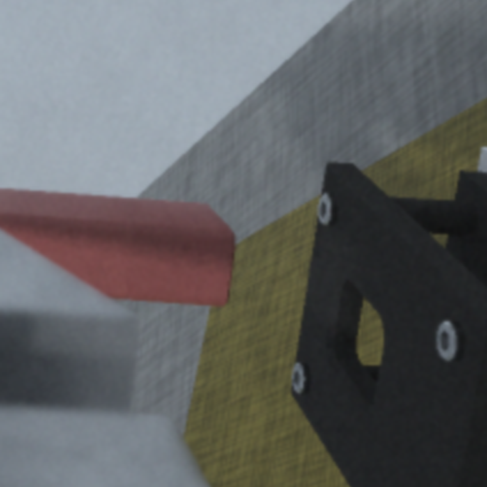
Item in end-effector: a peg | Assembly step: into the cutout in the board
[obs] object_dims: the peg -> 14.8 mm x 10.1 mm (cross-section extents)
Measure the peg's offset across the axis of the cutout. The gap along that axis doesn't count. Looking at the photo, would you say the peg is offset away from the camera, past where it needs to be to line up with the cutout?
No
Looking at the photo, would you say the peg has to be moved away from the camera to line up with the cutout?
Yes
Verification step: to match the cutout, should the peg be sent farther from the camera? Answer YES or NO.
YES
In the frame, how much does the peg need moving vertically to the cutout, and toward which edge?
10 mm, toward the bottom edge
